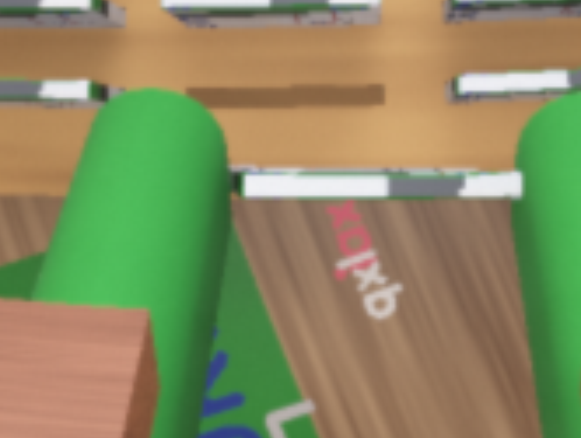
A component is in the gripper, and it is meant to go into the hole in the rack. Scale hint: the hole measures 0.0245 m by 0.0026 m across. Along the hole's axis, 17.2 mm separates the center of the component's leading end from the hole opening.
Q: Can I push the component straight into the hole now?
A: Not yet. Swing the component's back end 11° left, pivoting on its leading end. Move the component 6.0 mm left and 9.5 mm up in the image. Then slide it straight in.
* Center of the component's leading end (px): (327, 178)
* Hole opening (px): (284, 97)
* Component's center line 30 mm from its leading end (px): (382, 186)
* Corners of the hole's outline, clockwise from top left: (185, 87), (384, 84), (384, 105), (185, 108)
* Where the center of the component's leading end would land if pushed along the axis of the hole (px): (332, 175)
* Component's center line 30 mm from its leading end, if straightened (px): (315, 185)
